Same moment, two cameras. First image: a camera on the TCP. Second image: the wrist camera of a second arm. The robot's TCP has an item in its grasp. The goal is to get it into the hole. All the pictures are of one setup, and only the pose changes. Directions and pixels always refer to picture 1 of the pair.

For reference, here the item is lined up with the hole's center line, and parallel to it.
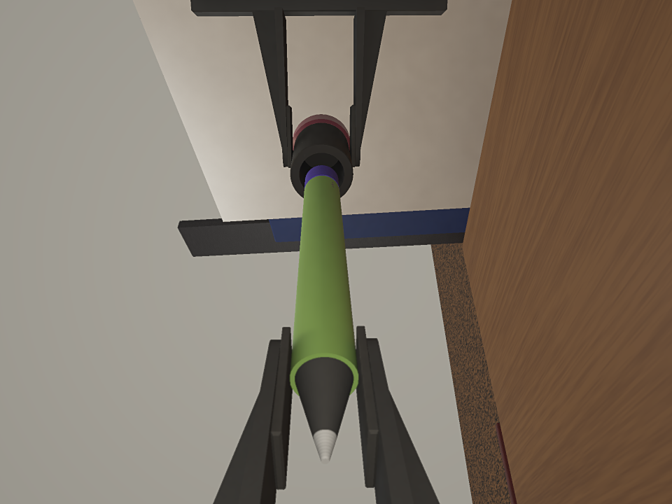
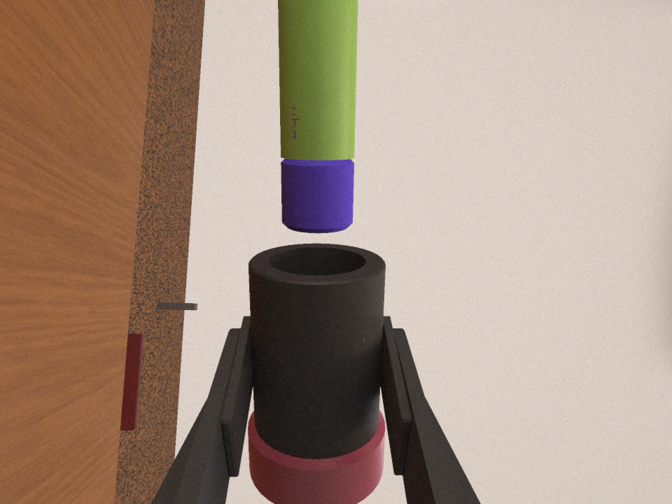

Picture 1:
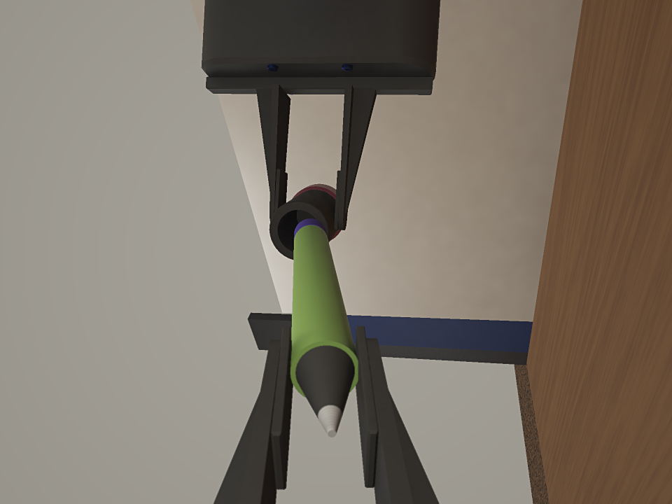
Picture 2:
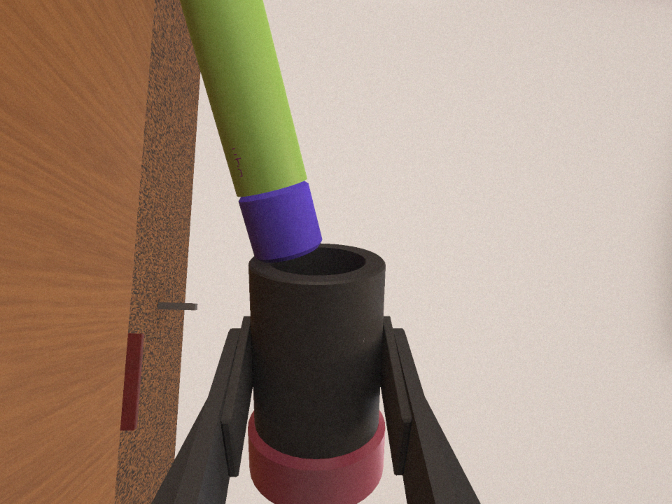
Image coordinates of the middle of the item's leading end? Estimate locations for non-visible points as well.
(310, 233)
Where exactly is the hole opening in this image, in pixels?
(298, 231)
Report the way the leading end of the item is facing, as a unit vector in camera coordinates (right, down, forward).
[-0.07, -0.28, 0.96]

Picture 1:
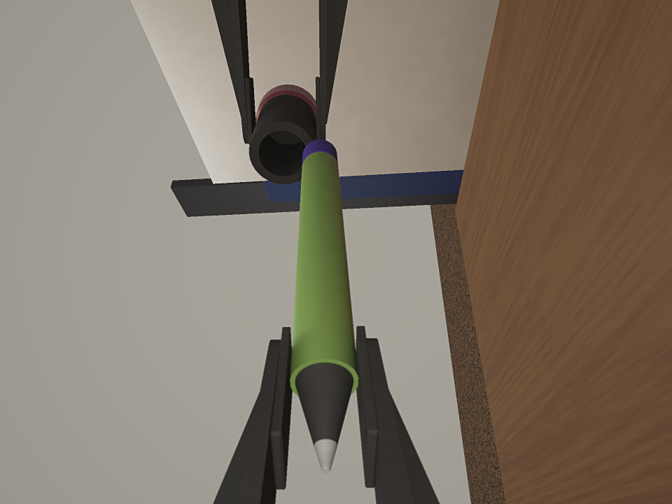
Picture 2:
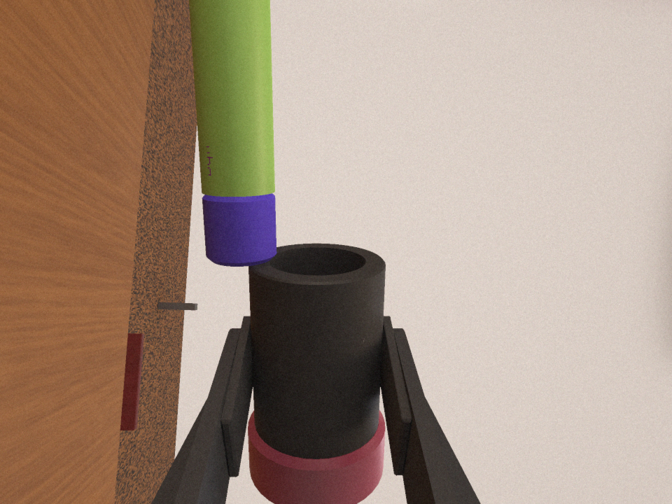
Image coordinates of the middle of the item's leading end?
(320, 154)
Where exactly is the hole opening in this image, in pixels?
(282, 154)
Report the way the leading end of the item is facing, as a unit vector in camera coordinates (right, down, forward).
[-0.02, -0.57, 0.82]

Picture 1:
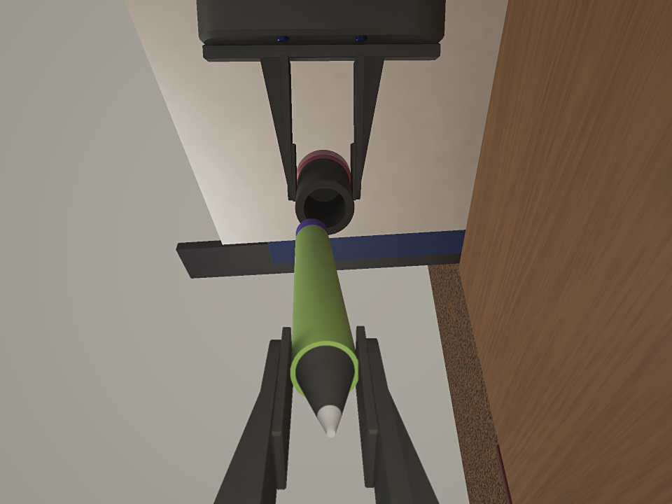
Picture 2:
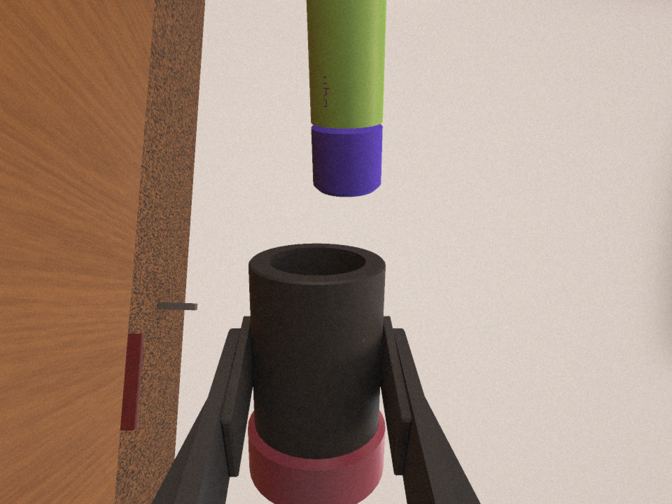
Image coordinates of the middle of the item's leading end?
(311, 233)
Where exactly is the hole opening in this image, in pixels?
(324, 208)
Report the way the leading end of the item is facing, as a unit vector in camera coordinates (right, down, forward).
[-0.06, -0.28, 0.96]
